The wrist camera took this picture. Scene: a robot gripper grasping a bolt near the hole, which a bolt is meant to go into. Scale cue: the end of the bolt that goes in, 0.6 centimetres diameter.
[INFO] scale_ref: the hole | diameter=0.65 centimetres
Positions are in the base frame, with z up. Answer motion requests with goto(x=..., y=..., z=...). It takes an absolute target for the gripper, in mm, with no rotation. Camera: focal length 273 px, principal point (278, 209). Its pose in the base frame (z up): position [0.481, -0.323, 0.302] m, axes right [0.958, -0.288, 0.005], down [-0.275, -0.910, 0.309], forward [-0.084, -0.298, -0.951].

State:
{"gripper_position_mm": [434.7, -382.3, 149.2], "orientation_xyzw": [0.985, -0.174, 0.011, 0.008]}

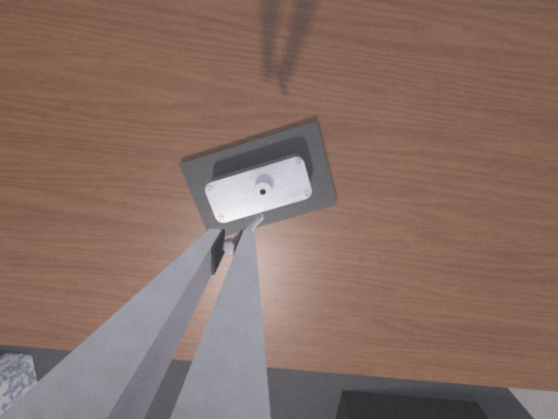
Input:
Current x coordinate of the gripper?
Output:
434.7 mm
